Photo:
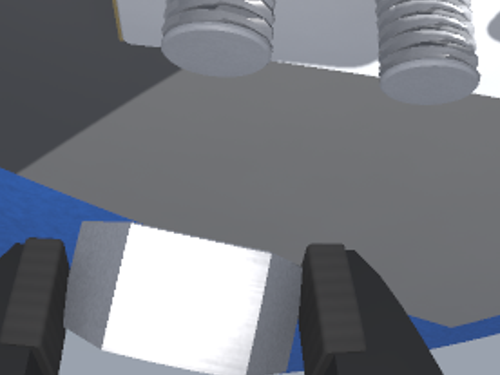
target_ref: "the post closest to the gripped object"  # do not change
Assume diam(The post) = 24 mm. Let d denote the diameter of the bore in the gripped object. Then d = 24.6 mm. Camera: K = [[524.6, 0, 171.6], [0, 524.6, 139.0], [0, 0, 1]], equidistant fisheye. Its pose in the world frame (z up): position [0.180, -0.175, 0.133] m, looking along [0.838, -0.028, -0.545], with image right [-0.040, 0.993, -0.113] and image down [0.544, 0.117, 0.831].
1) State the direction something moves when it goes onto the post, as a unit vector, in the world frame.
[-0.29, 0.00, -0.96]
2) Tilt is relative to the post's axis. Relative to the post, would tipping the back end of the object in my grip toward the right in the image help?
Yes
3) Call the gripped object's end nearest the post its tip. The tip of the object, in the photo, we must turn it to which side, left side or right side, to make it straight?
left
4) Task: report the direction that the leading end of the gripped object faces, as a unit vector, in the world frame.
[-0.29, 0.10, -0.95]
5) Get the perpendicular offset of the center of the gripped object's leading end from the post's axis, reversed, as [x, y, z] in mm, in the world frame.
[-2.0, -0.2, 0.6]
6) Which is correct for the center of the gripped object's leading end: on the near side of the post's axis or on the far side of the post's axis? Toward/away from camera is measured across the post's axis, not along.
Far side
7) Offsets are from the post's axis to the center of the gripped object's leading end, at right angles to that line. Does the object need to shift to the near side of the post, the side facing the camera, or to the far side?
near
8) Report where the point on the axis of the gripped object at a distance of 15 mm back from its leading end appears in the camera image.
(178, 323)
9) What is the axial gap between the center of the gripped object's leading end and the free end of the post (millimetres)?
38.8
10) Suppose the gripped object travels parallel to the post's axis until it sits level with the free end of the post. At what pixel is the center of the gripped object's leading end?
(215, 59)
